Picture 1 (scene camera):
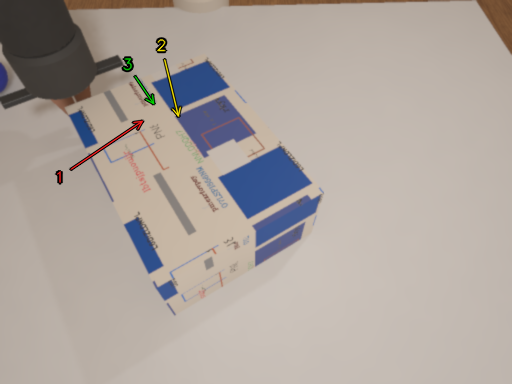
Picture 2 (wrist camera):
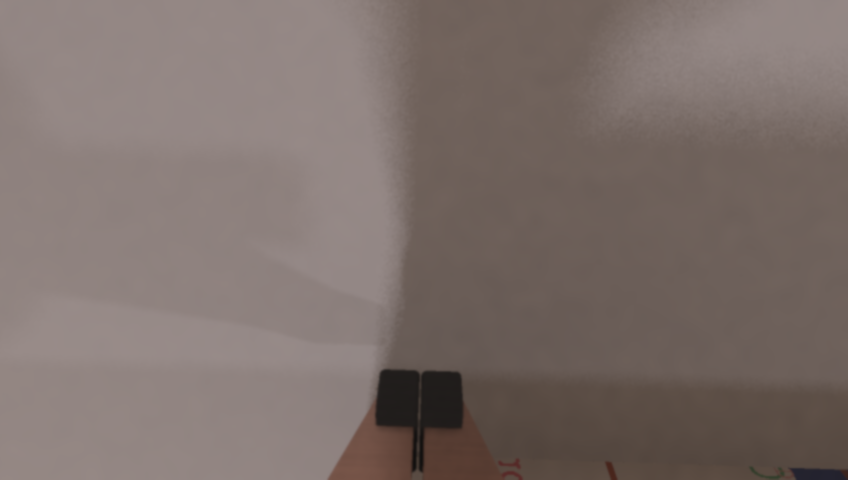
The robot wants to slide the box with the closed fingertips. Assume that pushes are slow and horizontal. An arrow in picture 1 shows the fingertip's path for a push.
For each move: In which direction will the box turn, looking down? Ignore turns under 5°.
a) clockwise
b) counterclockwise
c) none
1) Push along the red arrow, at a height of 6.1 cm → a
